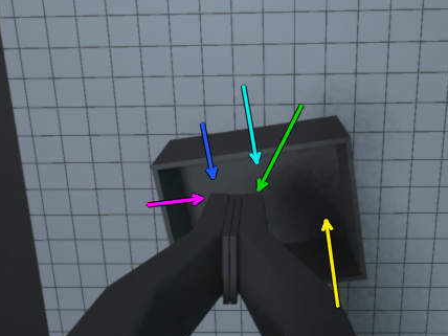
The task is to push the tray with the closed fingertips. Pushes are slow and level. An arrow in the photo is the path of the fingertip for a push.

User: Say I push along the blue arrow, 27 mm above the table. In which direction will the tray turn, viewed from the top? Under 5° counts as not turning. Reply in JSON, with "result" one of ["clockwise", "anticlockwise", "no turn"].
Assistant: {"result": "anticlockwise"}
